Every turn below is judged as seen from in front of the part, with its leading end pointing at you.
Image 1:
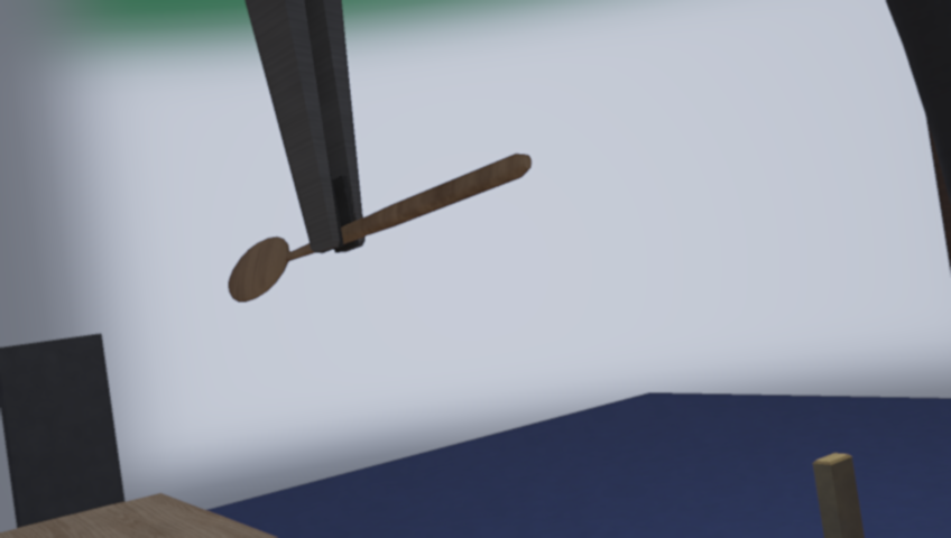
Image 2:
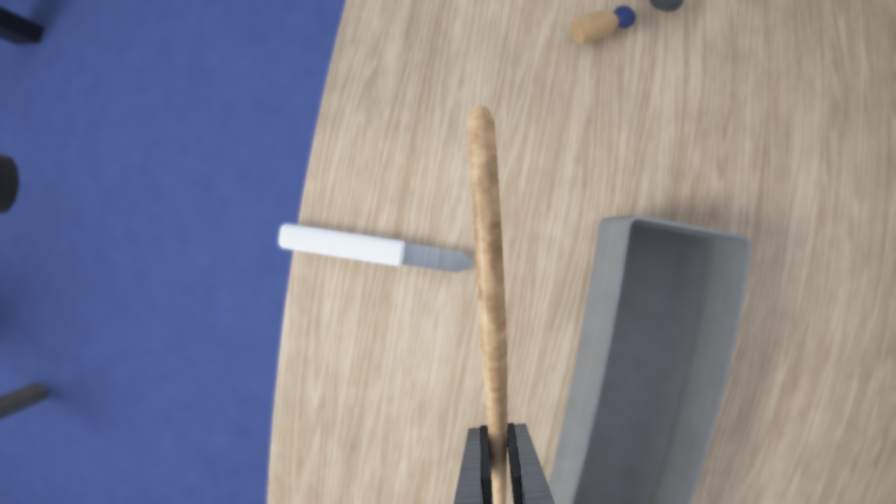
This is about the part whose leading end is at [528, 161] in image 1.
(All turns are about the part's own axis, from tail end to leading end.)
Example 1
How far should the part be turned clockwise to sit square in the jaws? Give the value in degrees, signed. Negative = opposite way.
-24.4
